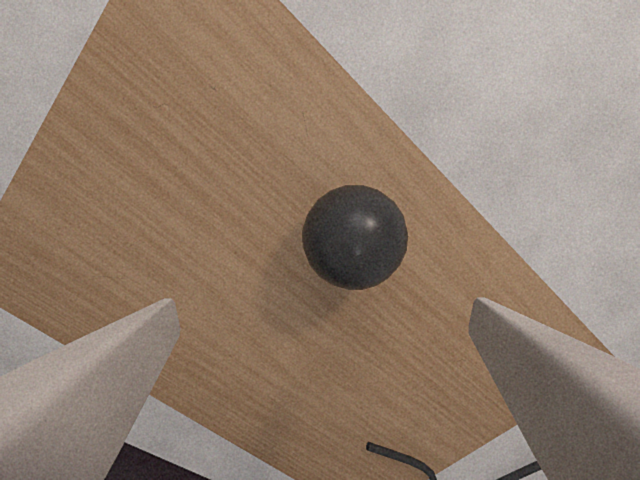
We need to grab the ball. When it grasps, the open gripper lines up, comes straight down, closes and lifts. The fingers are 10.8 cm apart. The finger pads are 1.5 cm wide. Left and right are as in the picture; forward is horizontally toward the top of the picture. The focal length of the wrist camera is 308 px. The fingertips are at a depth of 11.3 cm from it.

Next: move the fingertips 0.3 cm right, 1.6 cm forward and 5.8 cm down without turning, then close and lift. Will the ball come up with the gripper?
Yes

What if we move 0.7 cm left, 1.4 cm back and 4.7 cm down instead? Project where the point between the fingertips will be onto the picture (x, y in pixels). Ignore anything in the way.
(310, 285)

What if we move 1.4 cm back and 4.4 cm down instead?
(323, 288)
